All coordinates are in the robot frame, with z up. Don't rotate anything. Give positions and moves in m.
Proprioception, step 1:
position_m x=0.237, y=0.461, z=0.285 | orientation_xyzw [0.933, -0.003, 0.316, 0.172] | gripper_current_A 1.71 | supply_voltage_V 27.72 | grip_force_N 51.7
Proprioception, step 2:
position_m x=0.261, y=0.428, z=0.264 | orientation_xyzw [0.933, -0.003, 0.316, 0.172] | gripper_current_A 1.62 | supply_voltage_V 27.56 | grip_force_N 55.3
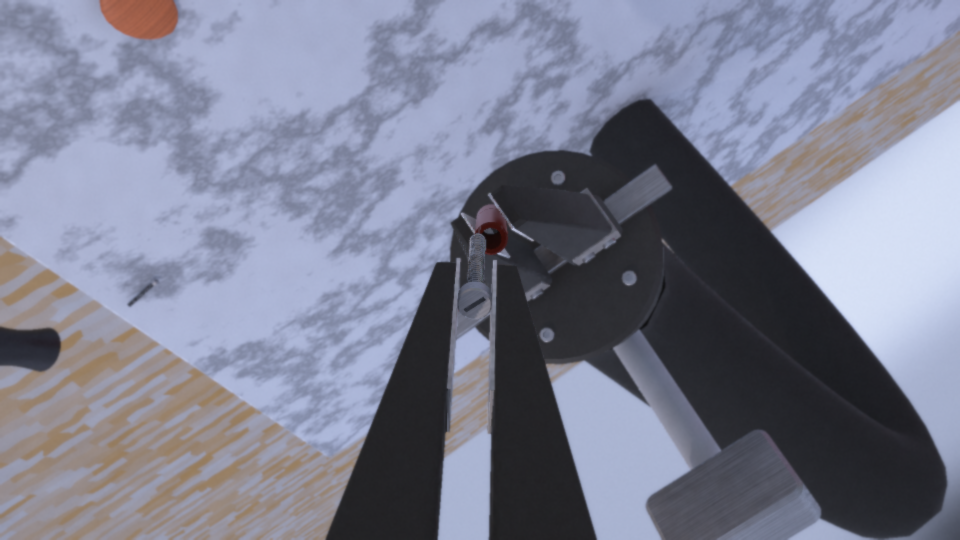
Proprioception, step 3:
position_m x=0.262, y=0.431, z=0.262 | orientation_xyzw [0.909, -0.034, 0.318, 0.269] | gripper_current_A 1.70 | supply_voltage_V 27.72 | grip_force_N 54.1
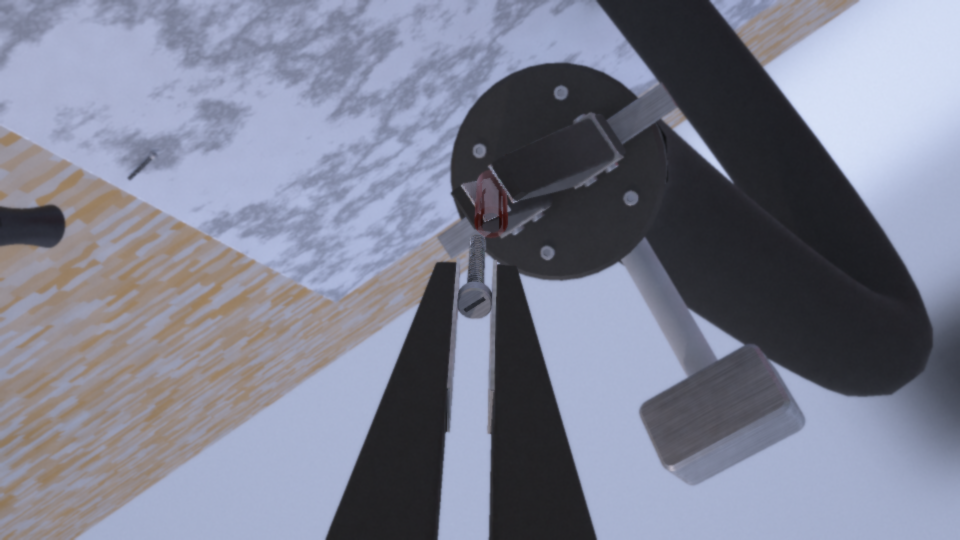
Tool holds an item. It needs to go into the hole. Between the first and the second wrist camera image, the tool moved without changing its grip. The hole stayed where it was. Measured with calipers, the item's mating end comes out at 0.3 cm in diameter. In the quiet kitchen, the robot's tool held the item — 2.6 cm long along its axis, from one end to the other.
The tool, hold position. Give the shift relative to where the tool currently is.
x=0.000, y=0.000, z=0.000

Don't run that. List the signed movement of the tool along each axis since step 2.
x=0.001, y=0.003, z=-0.002

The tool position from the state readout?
x=0.262, y=0.431, z=0.262
